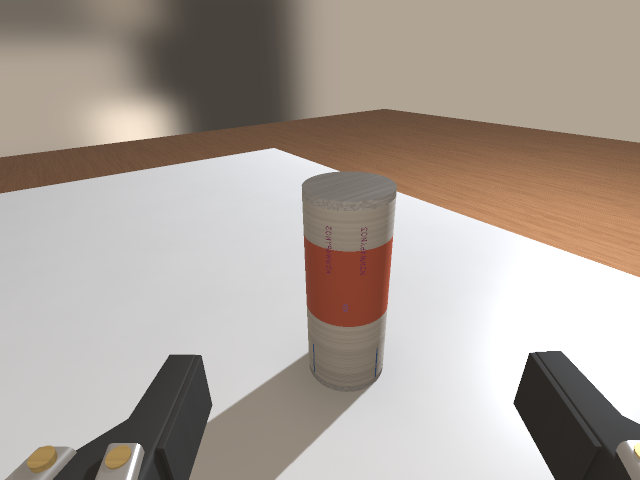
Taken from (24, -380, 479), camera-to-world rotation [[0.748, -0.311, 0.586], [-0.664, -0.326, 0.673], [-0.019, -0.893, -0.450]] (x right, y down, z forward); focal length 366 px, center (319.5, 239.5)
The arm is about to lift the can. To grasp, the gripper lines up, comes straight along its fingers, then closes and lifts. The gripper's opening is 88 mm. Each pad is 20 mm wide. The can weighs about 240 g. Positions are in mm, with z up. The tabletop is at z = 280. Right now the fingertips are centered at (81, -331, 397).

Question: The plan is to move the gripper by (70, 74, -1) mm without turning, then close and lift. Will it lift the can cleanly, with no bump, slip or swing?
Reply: No.
